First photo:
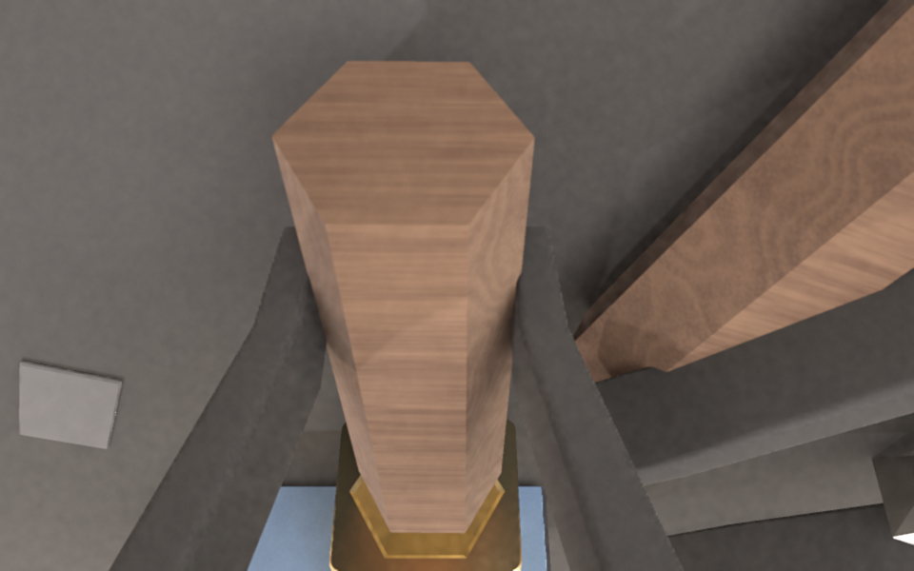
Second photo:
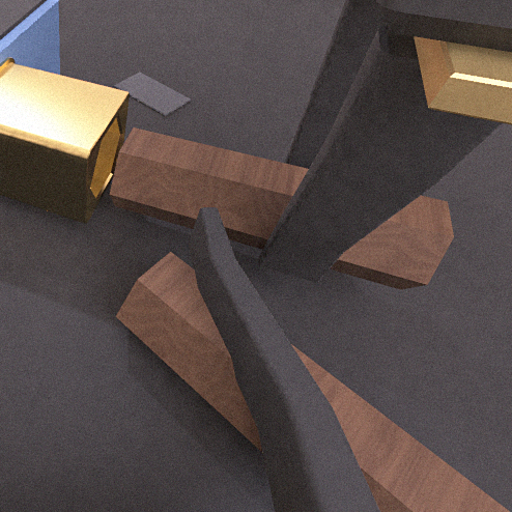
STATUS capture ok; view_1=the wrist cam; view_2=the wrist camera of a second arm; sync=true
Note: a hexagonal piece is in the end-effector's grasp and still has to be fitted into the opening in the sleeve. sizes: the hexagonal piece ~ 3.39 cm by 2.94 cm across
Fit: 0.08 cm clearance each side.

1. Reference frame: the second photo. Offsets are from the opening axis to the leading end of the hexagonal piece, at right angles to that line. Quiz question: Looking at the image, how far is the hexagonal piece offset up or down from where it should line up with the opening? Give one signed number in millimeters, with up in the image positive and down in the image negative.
-2 mm
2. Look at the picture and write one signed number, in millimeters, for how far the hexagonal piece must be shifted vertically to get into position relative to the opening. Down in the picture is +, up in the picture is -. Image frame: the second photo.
-2 mm
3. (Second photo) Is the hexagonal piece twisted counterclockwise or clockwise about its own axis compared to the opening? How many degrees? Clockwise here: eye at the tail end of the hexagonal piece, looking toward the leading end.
Clockwise, 1 degree
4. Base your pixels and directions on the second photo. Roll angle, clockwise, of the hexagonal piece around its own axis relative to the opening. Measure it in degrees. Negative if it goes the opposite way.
1
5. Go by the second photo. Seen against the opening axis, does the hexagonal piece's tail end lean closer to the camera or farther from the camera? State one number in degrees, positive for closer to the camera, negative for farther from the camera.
1
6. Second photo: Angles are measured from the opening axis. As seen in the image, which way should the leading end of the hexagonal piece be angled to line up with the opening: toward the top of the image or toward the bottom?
top
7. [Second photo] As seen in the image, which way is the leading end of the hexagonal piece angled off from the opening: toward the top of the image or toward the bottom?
bottom
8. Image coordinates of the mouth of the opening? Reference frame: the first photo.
[427, 491]
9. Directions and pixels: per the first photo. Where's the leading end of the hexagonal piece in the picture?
[429, 471]
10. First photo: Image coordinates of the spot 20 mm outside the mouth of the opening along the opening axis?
[424, 455]
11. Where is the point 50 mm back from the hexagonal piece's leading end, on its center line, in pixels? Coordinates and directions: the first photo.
[421, 368]
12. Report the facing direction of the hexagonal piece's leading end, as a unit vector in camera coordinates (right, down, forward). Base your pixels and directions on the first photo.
[0.00, 0.58, 0.82]
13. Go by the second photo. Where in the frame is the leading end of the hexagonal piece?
[123, 168]
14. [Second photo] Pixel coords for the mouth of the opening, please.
[107, 159]
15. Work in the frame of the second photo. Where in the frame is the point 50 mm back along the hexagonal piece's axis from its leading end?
[246, 200]
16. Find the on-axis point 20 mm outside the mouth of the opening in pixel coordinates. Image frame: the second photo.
[153, 172]
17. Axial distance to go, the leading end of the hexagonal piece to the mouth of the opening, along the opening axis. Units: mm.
8 mm
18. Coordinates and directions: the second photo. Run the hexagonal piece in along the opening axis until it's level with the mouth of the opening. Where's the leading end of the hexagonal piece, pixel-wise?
[106, 163]
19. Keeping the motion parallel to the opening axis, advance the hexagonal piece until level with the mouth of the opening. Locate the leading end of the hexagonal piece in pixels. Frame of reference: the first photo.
[430, 485]
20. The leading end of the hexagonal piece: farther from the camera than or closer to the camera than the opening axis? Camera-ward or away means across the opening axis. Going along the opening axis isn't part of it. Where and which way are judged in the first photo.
Farther
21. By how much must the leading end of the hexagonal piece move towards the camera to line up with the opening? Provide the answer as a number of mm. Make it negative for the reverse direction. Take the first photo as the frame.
2
